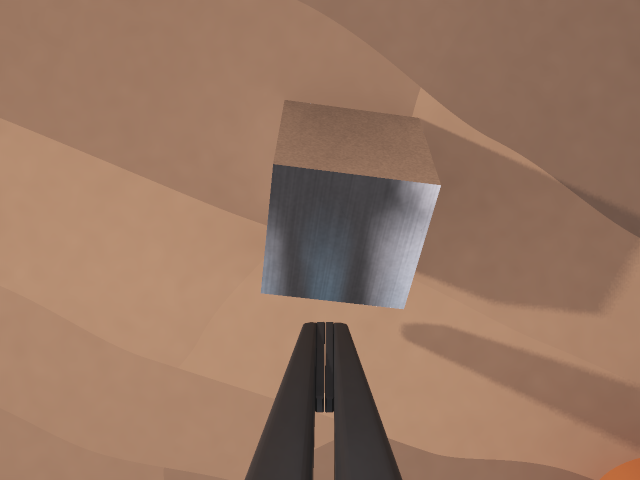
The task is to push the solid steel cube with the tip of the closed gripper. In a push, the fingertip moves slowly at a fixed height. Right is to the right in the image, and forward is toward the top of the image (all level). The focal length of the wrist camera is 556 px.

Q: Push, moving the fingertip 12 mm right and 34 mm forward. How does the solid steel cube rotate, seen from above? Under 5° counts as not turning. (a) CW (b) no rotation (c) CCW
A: c

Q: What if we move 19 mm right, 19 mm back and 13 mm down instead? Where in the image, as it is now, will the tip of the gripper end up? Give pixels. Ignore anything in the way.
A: (381, 343)
